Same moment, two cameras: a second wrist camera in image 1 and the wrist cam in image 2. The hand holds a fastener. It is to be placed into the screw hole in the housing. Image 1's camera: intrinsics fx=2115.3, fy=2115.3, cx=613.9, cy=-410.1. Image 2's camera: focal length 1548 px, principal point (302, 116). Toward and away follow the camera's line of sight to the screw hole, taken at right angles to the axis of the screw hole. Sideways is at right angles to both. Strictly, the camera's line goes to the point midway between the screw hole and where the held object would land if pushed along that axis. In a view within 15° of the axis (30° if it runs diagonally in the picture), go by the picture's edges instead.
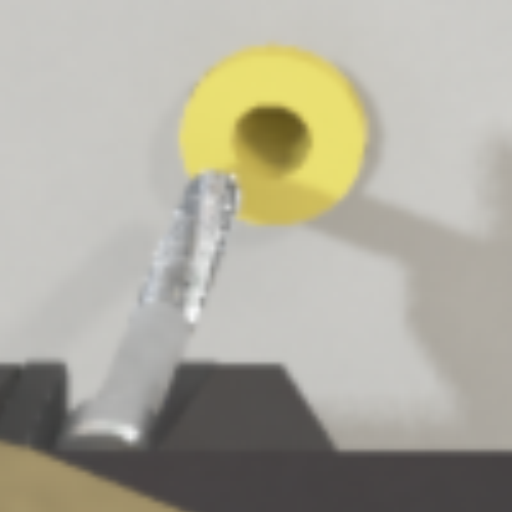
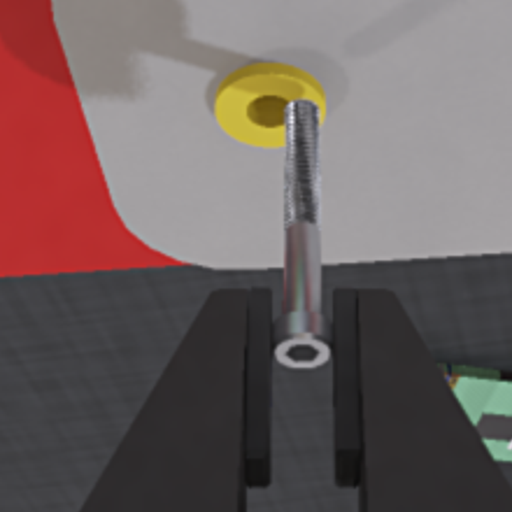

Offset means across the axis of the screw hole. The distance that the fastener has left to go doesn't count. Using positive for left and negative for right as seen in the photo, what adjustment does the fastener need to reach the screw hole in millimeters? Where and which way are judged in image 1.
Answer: -1.8 mm

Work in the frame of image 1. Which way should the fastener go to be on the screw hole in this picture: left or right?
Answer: right

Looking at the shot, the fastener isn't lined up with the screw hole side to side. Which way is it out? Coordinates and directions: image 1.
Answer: Left

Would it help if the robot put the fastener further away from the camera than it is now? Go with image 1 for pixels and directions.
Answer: No

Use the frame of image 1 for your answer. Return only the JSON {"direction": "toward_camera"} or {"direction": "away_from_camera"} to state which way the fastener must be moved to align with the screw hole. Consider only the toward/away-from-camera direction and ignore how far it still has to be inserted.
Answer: {"direction": "toward_camera"}

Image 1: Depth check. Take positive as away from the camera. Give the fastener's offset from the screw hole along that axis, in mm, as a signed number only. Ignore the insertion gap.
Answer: +3.0
